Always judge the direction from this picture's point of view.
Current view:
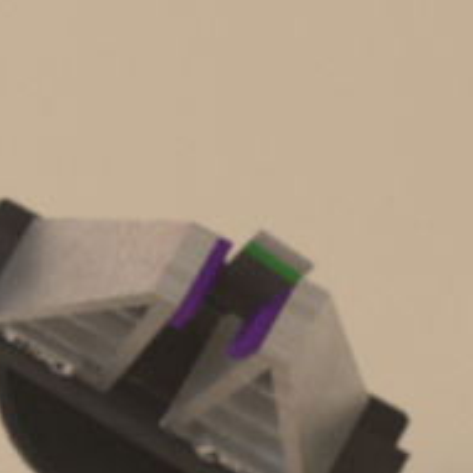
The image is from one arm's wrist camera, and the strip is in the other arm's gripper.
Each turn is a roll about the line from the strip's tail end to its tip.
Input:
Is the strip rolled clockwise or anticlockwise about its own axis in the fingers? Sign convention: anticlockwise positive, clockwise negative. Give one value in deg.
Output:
-9

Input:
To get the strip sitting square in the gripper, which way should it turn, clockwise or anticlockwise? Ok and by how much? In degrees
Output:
9 degrees anticlockwise

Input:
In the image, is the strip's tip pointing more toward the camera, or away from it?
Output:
Toward
